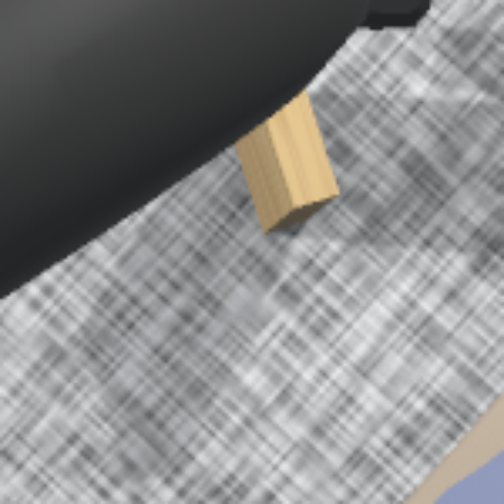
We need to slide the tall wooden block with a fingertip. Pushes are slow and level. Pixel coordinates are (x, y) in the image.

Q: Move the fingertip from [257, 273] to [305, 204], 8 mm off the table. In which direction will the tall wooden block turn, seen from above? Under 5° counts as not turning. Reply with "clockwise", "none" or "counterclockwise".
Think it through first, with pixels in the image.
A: In the image, it goes mostly up.
The center of mass is at [277, 145]. Projected to the push's height, it's at [266, 157].
The push's line passes right of the center of mass.
Pushing up, right of the center of mass, turns it counterclockwise.
Answer: counterclockwise
